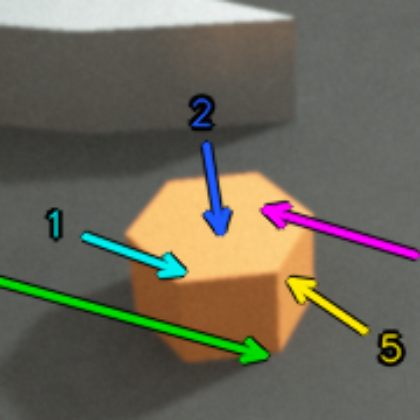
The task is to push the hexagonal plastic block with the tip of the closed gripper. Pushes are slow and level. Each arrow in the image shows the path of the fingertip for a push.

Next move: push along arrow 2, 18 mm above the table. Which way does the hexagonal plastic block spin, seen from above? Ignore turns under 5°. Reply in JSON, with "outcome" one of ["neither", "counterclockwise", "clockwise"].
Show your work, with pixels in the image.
The push goes from [206, 145] to [220, 231].
In the image, it goes mostly down.
The center of mass is at [222, 264]. Projected to the push's height, it's at [221, 241].
The push's line passes through the center of mass.
Pushing down, through the center of mass, slides it with almost no turn.
Answer: {"outcome": "neither"}
